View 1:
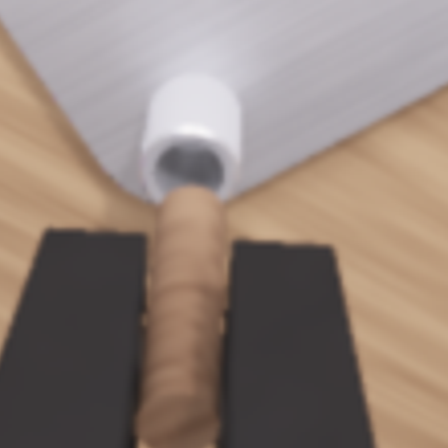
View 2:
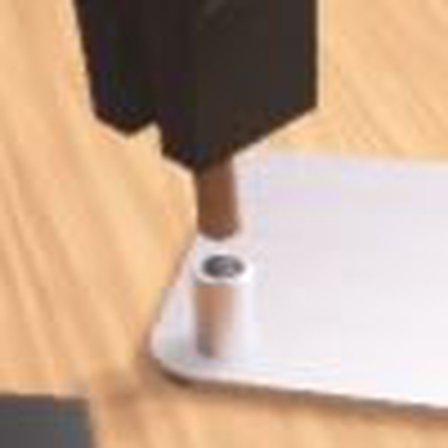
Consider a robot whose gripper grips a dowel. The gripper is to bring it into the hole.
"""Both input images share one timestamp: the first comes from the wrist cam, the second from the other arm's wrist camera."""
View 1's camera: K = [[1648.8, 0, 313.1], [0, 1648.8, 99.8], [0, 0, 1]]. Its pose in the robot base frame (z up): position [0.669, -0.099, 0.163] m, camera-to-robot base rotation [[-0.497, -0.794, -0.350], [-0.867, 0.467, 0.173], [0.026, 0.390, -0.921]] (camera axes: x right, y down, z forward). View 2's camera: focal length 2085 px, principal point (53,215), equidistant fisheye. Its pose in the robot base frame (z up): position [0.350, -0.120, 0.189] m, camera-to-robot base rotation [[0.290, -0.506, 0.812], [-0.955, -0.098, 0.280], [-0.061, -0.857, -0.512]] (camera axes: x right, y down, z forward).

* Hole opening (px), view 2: (221,266)
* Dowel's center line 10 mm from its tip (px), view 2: (214,173)
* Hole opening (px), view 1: (189,174)
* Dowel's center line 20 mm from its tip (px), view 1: (183,344)
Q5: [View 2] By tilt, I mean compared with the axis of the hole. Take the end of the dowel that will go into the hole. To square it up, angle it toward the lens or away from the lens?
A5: Toward the lens
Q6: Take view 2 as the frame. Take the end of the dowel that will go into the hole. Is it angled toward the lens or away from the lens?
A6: Away from the lens
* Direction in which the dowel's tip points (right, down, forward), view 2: [0.13, 0.82, 0.56]
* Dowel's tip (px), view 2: (219,228)
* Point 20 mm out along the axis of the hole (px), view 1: (178,273)
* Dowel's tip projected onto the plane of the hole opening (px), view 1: (194,181)
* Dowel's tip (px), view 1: (191,215)
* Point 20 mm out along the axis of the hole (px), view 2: (219,153)
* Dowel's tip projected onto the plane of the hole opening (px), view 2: (220,270)
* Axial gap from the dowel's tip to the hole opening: 7.5 mm
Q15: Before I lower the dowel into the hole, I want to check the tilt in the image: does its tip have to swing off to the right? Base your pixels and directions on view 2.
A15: No
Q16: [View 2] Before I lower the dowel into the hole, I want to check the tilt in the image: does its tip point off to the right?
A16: Yes
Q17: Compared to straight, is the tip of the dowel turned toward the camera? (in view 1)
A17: Yes
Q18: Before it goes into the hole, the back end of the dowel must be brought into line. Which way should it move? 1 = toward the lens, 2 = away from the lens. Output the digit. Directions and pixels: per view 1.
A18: 1
